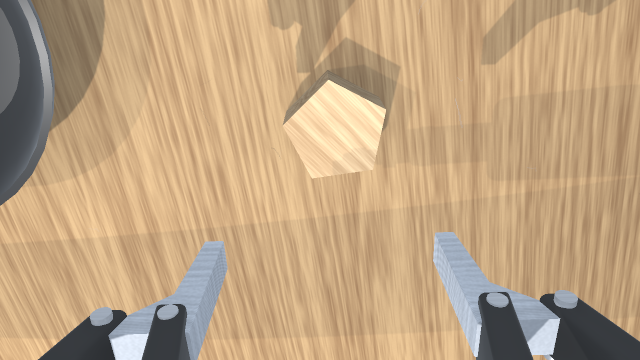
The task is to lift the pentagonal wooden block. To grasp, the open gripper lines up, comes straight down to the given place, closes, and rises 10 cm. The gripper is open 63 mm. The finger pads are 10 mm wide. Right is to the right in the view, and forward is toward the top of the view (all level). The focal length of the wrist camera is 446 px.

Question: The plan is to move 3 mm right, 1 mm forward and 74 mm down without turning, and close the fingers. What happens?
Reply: It's held firmly, and lifts cleanly.
